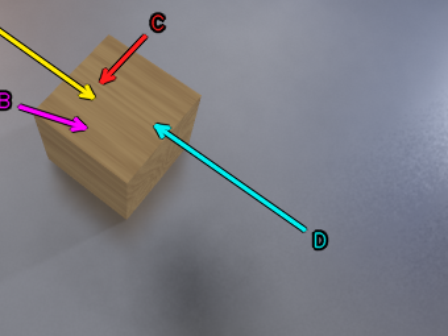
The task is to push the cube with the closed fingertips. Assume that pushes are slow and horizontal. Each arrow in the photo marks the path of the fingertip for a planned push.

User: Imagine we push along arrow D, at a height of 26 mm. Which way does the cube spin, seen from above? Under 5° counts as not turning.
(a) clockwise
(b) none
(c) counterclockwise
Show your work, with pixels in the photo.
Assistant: The push goes from [304, 229] to [156, 126].
In the photo, it goes mostly left.
The center of mass is at [118, 129]. Projected to the push's height, it's at [117, 122].
The push's line passes above the center of mass.
Pushing left, above the center of mass, turns it counterclockwise.
Answer: c
